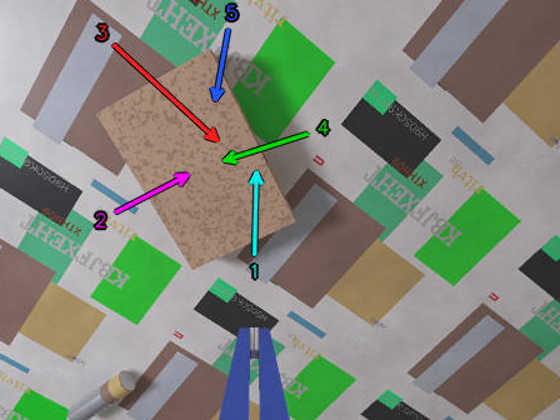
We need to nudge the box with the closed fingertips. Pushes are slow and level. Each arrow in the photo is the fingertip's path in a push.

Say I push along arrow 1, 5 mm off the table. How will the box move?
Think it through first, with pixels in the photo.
The push goes from (254, 254) to (256, 172).
In the photo, it goes mostly up.
The center of mass is at (202, 166).
The push's line passes right of the center of mass.
Pushing up, right of the center of mass, turns it counterclockwise.
Answer: It slides, and turns counterclockwise by about 25° (seen from above).
